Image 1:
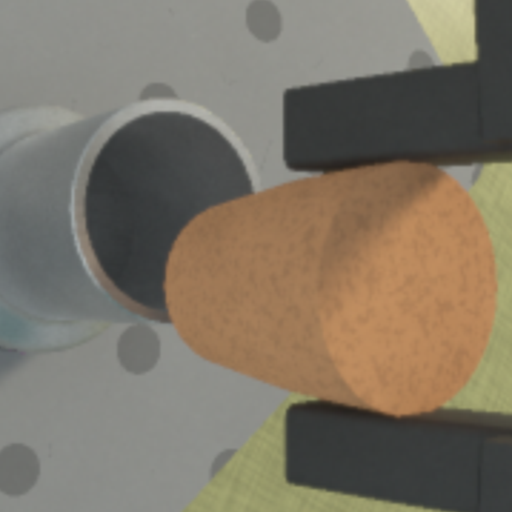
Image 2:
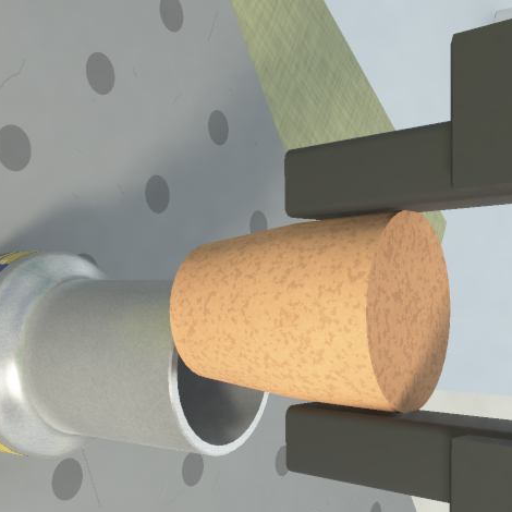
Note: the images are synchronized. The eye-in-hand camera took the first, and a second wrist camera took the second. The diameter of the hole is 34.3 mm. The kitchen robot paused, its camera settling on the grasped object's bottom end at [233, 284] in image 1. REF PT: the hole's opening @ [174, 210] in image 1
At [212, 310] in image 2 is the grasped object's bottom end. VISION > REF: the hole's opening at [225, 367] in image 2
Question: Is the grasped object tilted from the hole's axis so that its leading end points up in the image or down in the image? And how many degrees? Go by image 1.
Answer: 1° up
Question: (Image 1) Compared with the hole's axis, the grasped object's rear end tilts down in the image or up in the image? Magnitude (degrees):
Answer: 1° down
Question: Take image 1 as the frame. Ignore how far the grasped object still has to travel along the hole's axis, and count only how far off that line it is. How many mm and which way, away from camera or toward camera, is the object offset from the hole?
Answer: 9 mm away from the camera.
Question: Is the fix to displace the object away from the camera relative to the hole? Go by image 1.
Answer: No
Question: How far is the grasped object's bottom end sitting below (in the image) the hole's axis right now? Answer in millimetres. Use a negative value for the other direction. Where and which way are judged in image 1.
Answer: 13
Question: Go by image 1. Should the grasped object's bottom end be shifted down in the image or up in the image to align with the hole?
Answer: Up
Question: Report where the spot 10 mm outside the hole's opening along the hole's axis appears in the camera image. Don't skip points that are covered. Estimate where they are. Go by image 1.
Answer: [207, 206]
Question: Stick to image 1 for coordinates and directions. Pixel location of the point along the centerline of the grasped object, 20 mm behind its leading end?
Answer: [308, 286]
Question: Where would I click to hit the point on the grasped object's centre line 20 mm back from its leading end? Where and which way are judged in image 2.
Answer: [295, 311]
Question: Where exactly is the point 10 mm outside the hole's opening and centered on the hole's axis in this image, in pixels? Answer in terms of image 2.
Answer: [264, 370]
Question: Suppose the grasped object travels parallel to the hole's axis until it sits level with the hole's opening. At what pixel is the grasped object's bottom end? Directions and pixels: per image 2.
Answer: [199, 310]
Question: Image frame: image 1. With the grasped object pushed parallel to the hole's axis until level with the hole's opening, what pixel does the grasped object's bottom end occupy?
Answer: [222, 285]
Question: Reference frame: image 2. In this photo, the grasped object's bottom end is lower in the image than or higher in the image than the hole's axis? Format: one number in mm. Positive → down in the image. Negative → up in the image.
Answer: -12
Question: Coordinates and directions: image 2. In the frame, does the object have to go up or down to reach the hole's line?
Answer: It has to go down in the frame.
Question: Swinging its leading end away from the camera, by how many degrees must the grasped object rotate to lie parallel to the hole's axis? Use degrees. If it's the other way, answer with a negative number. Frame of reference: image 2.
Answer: 0
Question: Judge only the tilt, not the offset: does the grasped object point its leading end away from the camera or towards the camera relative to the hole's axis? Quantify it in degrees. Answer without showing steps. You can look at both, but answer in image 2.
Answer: 0°
